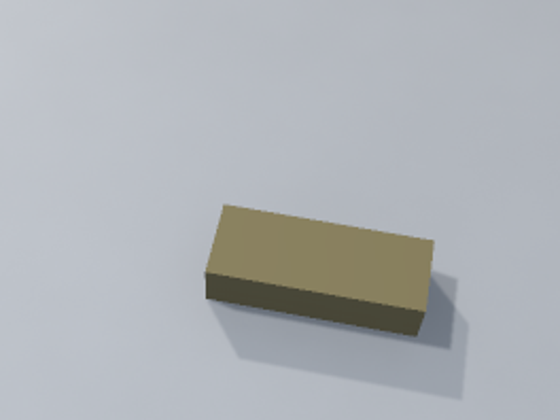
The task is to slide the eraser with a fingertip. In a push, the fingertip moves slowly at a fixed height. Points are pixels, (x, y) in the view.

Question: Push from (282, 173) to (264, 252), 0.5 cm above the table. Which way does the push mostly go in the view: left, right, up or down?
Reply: down

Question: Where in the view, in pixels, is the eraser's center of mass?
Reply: (319, 269)

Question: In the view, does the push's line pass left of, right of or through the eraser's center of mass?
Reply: Left of it

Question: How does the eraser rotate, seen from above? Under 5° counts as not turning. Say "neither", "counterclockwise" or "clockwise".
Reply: counterclockwise
